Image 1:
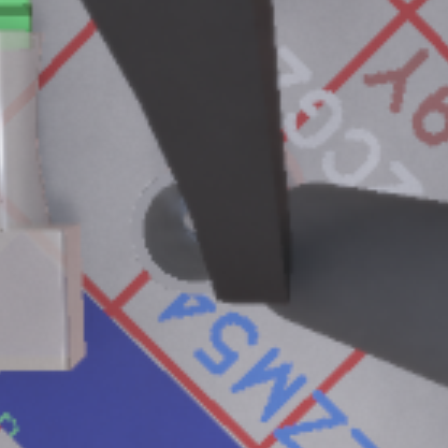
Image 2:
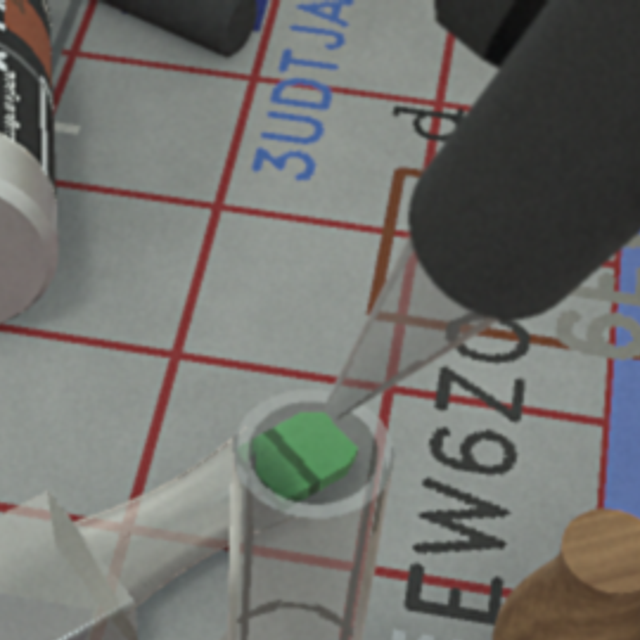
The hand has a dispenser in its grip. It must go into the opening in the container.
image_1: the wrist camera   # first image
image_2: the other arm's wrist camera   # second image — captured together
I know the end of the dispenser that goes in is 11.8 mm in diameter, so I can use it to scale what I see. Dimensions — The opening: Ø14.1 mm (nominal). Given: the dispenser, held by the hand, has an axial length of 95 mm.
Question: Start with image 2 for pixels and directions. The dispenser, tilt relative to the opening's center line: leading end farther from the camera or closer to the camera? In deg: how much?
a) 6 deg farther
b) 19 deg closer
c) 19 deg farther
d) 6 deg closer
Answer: c
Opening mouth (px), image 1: (195, 230)
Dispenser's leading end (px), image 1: (192, 219)
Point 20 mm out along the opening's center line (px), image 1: (177, 244)
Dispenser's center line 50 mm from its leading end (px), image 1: (343, 262)
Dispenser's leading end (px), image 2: (335, 408)
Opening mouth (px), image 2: (313, 451)
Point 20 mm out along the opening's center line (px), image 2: (326, 325)
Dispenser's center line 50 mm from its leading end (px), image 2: (538, 187)
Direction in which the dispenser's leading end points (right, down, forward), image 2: [-0.22, 0.22, 0.95]
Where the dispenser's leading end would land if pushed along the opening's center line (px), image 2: (330, 446)
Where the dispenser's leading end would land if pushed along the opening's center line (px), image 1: (198, 215)
